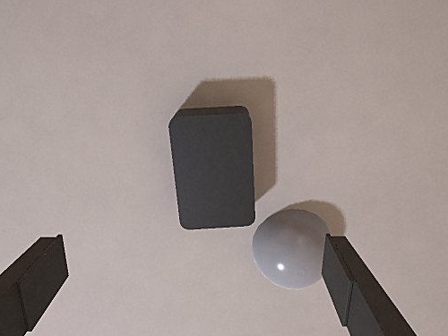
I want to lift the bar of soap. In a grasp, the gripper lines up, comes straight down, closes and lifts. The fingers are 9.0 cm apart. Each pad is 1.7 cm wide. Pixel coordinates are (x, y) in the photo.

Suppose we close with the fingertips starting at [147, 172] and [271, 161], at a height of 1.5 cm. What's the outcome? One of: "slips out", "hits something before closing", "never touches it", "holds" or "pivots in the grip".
holds
